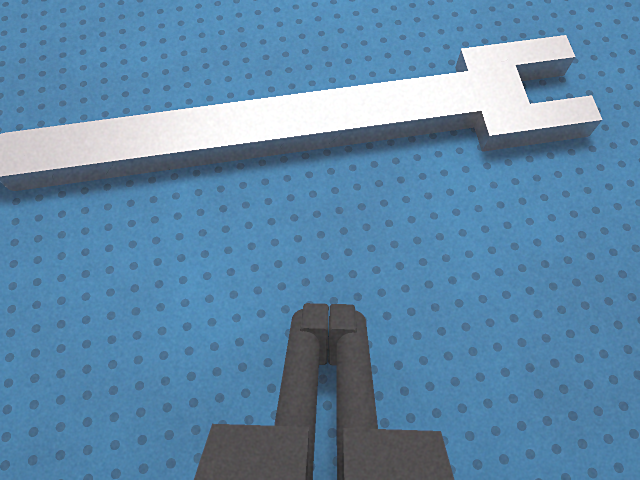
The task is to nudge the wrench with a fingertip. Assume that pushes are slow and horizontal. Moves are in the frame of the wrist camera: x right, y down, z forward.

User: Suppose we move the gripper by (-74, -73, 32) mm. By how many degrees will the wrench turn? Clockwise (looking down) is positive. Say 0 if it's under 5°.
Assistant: 13

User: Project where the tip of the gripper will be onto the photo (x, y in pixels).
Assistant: (129, 114)

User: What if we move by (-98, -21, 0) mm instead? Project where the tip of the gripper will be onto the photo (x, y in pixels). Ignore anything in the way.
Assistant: (18, 255)
